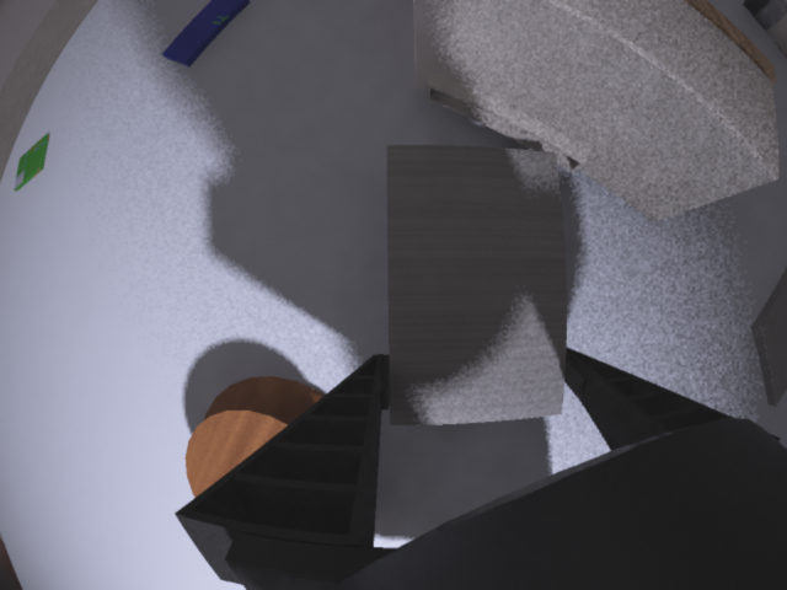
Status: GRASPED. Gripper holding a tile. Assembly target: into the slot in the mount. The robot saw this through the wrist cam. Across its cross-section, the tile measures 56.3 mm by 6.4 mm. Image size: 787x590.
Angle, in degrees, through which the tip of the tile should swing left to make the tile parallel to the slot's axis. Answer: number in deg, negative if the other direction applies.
-28
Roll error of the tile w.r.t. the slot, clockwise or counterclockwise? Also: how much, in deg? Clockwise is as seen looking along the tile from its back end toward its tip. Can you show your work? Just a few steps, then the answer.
Across its tip, its midline runs from [386, 149] to [551, 155]
Matched to the slot, that would run from [387, 150] to [553, 154]
So it's rolled about 3° clockwise
So: Clockwise, 3°
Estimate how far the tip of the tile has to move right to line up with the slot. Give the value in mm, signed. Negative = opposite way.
6.0
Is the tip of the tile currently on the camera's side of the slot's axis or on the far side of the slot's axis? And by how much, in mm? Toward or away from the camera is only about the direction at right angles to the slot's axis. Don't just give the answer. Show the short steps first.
Tip at [473, 149], slot at [504, 127]
Gap along the axis ≈ 14.8 mm
Pushed straight in, it lands at [490, 117]
Its miss has a component of 2.2 px towards the camera
Scale that way ≈ 1.5 px/mm
Offset = 2.2 / 1.5 = 1.5 mm
So: Camera's side, 1.5 mm
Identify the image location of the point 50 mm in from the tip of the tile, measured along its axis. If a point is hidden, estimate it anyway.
[480, 303]
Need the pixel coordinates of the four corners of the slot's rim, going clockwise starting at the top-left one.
[430, 88], [580, 163], [571, 170], [430, 98]
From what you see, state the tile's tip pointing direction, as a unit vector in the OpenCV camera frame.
[-0.01, -1.00, 0.01]
